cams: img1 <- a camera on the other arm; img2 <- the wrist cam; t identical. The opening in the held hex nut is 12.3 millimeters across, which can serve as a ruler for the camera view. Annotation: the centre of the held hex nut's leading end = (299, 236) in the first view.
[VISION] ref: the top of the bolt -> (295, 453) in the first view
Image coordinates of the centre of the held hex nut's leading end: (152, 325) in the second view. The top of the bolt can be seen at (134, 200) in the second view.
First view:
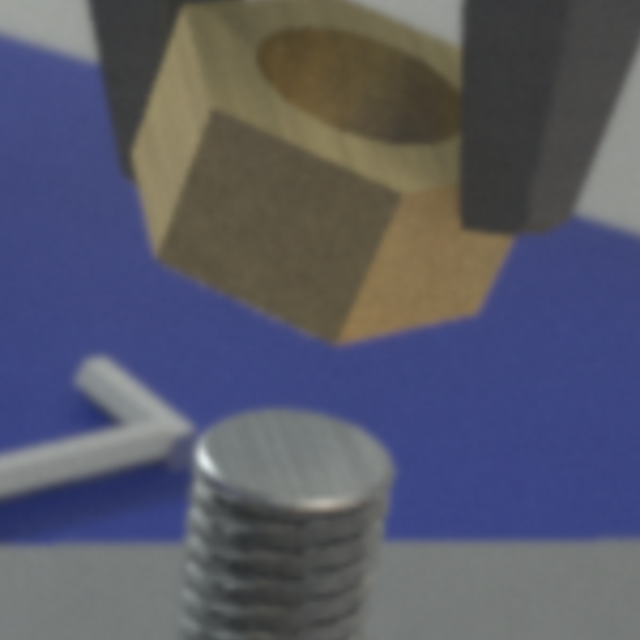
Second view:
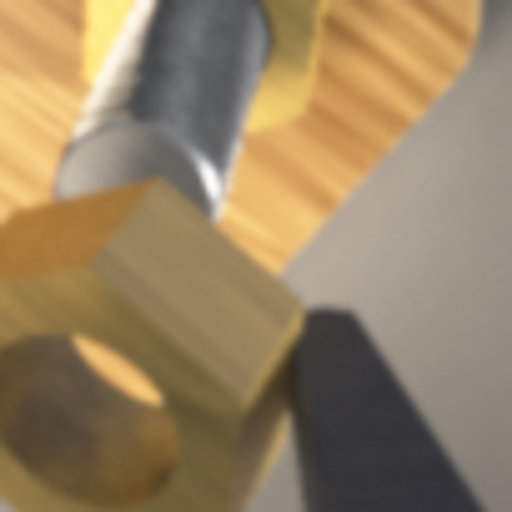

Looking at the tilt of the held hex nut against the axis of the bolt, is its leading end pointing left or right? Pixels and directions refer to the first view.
Left
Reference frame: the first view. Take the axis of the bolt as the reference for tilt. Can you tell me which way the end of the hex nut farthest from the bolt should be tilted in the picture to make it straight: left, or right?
Left
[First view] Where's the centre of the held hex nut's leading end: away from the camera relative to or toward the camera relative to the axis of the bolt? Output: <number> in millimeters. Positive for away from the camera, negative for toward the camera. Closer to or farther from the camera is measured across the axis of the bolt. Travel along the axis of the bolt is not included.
4
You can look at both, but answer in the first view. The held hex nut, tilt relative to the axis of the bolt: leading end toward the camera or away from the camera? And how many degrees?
Away, 6 deg
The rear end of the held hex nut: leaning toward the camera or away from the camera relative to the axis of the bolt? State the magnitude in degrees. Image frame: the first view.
Toward, 6 deg
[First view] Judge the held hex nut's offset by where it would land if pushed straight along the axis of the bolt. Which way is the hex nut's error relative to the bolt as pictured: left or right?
Left
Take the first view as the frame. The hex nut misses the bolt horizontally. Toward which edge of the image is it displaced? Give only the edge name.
left
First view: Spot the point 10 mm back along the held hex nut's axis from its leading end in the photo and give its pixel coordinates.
(360, 87)
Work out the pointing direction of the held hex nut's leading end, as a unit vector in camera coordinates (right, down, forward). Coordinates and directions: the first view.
[-0.20, 0.73, 0.66]
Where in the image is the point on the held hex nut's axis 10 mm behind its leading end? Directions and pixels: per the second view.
(81, 421)
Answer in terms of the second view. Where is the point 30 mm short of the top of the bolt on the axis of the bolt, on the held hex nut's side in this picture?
(28, 472)
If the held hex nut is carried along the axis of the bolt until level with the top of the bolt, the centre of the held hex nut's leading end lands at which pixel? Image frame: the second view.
(184, 227)
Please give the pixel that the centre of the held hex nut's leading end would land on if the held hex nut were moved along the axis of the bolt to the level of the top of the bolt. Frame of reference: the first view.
(273, 422)
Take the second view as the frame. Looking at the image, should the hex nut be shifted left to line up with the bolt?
Yes
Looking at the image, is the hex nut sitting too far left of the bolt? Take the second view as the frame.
No
